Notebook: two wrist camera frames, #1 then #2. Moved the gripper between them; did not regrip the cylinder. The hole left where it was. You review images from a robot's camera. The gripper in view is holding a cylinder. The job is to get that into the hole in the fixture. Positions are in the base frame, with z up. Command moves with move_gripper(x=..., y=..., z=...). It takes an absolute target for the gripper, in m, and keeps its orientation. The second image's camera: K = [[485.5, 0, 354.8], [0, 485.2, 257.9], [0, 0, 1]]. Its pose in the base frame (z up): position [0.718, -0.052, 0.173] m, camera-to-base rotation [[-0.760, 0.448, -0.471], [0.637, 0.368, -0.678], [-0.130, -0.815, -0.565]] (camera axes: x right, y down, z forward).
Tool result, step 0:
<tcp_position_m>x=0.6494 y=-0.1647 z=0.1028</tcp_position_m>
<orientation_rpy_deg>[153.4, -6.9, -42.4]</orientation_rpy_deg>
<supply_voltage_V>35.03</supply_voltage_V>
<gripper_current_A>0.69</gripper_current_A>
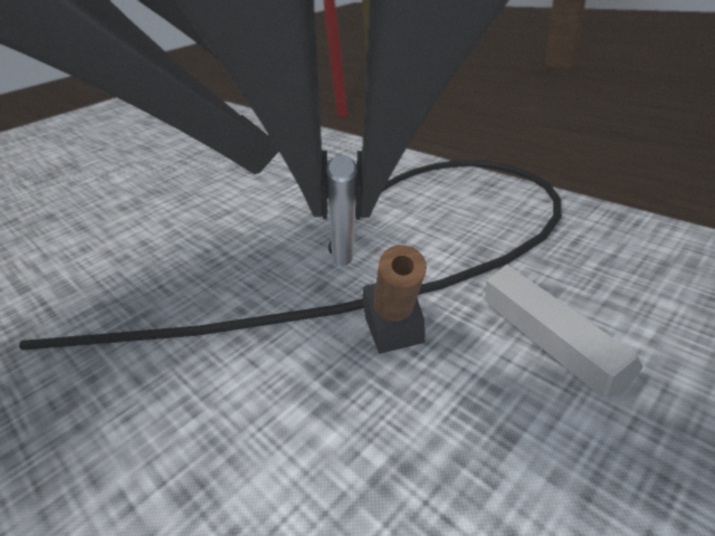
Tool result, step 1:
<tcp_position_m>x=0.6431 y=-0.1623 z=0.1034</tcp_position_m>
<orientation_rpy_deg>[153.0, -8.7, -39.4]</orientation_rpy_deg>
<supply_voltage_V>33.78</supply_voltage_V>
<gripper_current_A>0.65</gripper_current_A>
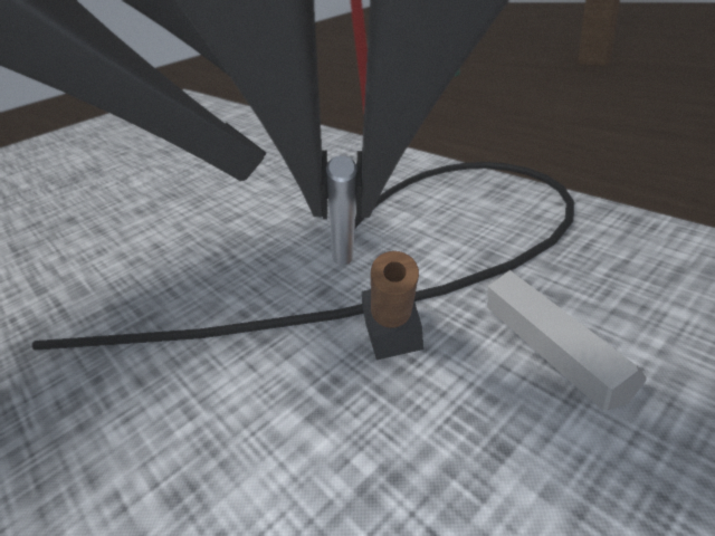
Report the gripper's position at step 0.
x=0.6494 y=-0.1647 z=0.1028
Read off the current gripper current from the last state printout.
0.65 A
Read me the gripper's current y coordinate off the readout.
-0.1623 m
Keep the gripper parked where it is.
move_gripper(x=0.6431, y=-0.1623, z=0.1034)
